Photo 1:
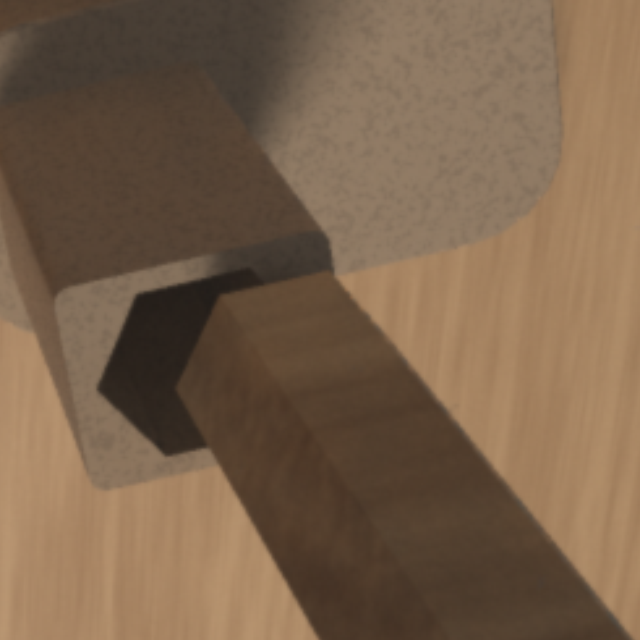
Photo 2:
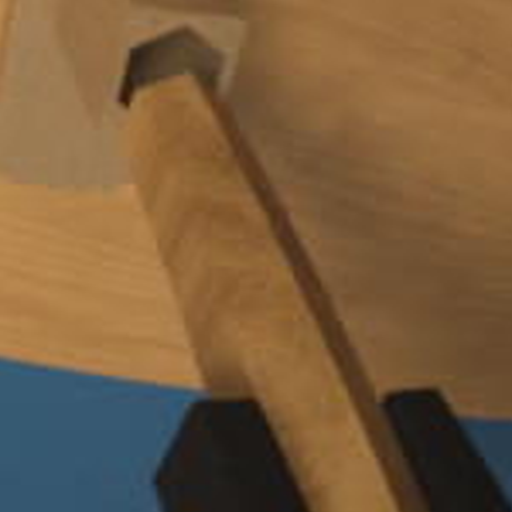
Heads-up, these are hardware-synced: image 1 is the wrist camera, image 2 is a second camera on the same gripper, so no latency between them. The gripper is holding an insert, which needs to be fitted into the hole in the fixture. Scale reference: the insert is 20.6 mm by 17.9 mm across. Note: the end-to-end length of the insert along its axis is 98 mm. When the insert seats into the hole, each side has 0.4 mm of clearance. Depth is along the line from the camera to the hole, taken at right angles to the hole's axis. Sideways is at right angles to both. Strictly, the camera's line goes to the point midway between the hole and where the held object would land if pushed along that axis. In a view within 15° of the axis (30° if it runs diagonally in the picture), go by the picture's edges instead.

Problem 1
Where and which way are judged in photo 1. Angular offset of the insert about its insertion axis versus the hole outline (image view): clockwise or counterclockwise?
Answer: clockwise
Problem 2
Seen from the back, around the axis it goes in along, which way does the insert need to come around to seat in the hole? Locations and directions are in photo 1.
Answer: Counterclockwise
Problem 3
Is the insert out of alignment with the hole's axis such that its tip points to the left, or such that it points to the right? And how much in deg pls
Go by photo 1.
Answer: left, 2°
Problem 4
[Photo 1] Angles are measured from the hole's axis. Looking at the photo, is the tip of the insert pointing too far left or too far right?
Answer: It's pointing too far left.
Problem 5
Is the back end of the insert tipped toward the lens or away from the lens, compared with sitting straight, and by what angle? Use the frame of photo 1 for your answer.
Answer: Away from the lens, 2°
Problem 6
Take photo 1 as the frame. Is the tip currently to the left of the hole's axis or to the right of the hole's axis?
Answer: right
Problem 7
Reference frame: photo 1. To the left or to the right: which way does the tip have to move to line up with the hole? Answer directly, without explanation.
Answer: left
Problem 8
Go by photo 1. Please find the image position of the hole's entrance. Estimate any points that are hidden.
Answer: (206, 364)
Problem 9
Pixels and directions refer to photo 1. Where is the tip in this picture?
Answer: (278, 357)
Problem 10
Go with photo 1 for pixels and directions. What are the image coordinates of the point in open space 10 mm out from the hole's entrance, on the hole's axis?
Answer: (238, 423)
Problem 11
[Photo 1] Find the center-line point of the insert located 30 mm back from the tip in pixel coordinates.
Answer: (420, 564)
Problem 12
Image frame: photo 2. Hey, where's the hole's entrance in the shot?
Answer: (172, 79)
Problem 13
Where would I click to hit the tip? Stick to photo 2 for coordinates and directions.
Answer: (171, 116)
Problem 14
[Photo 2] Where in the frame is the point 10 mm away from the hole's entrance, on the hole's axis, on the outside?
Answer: (188, 107)
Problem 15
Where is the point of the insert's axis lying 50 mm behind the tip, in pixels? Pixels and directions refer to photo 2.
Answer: (256, 312)
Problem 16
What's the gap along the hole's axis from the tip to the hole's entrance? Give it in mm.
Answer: 3 mm
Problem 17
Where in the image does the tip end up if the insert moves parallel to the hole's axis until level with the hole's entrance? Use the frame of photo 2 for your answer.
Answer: (167, 109)
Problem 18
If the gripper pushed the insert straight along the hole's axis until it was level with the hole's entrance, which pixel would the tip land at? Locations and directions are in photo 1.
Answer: (269, 343)
